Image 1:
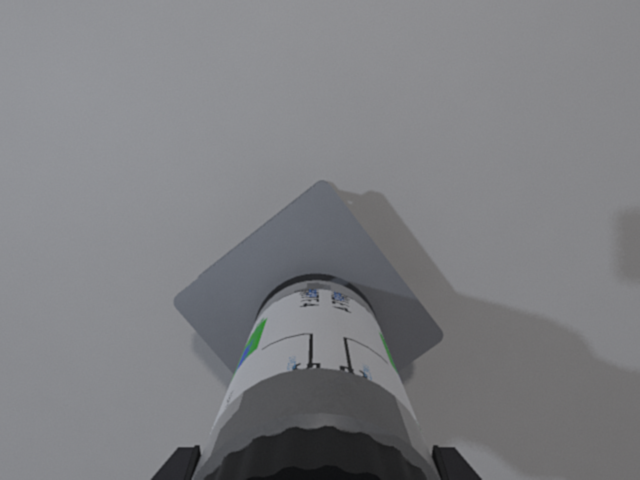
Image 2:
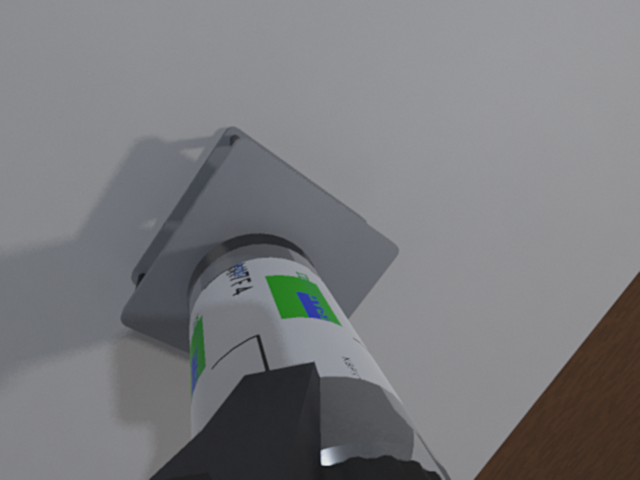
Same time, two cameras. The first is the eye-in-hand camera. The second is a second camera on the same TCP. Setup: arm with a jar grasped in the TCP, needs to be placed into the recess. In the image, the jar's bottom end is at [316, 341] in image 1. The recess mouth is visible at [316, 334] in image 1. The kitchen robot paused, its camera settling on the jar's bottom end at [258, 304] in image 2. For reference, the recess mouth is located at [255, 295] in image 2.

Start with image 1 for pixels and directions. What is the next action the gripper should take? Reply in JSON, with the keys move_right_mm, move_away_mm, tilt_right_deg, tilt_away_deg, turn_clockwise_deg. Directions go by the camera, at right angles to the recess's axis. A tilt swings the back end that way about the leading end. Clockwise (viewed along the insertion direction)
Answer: {"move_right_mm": -0.2, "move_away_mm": 0.1, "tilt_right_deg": 0, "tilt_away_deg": 0, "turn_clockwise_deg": 0}
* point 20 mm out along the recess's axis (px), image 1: [315, 350]
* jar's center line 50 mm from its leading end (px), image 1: [316, 394]
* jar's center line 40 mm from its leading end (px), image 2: [274, 356]
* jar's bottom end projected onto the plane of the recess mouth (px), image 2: [255, 295]
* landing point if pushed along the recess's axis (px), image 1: [316, 333]
